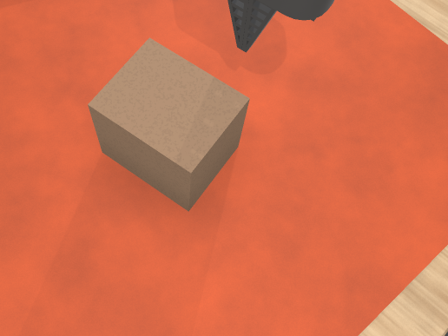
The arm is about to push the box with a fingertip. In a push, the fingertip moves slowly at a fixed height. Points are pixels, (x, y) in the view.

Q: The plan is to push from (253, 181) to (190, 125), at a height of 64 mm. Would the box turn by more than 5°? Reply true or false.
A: false
